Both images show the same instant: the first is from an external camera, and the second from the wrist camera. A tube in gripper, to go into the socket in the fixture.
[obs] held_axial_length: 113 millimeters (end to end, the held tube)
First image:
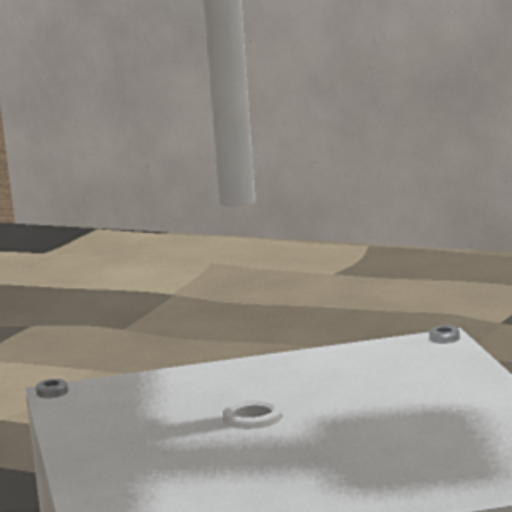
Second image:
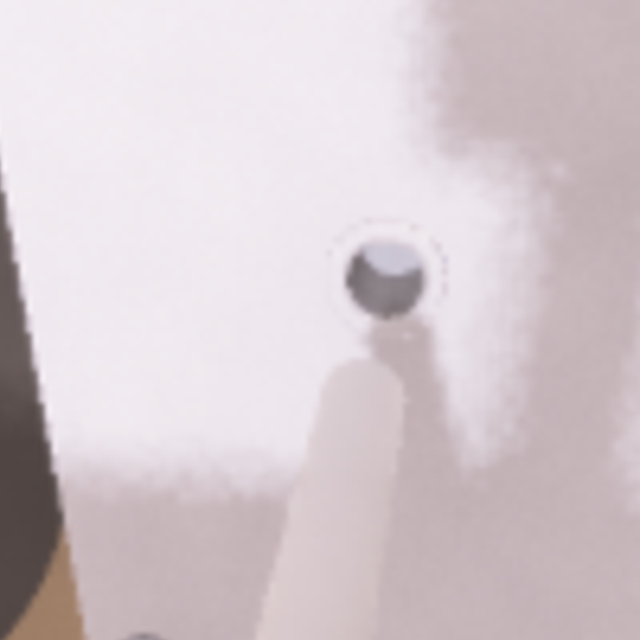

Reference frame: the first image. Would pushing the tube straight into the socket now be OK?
Yes. It's lined up and straight, so guide it straight in.
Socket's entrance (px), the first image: (252,409)
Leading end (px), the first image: (237,202)
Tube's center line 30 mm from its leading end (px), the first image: (225,41)
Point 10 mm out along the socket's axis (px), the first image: (248,361)
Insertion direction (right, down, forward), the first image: [0.08, 0.93, 0.37]
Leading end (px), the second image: (362,399)
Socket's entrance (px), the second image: (385,281)
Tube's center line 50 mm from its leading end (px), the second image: (318,620)
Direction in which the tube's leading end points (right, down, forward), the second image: [0.05, -0.27, 0.96]
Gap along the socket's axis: 42.1 mm
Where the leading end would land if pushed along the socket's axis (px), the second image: (388,282)
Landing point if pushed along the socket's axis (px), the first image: (251,409)
